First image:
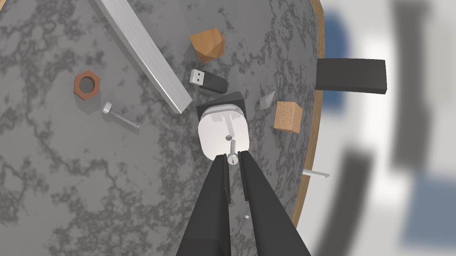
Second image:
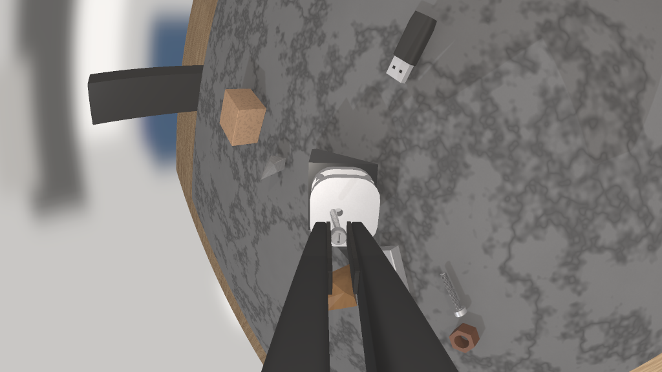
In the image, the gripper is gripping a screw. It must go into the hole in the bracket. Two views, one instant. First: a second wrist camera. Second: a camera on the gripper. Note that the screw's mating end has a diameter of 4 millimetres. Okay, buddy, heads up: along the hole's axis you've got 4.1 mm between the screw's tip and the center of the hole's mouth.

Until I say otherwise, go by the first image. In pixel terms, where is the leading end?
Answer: (233, 141)
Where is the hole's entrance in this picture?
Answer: (228, 137)
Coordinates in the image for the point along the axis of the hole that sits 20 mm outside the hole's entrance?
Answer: (229, 148)
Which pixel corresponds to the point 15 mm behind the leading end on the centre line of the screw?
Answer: (233, 150)
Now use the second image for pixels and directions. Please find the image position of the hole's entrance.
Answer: (338, 212)
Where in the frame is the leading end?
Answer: (333, 212)
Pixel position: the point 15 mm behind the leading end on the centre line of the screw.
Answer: (335, 224)
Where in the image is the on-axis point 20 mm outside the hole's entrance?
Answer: (340, 228)
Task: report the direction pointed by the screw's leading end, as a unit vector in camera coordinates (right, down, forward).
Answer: [-0.08, -0.31, 0.95]
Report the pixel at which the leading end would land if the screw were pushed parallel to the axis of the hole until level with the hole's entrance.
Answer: (332, 209)
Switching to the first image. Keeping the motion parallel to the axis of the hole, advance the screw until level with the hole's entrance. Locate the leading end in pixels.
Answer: (233, 139)
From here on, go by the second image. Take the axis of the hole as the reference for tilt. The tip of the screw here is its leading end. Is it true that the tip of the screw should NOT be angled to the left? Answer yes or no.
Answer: yes
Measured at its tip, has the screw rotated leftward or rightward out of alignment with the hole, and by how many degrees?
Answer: Leftward, 3°
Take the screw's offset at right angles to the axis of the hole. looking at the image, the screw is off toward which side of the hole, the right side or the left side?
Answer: the left side
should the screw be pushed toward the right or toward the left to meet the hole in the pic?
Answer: toward the right
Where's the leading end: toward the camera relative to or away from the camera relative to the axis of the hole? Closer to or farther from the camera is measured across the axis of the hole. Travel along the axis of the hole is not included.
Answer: Toward
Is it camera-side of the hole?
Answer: Yes.
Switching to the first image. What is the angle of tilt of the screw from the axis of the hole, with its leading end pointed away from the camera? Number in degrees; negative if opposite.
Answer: 0
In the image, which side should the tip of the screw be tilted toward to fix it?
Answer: Left
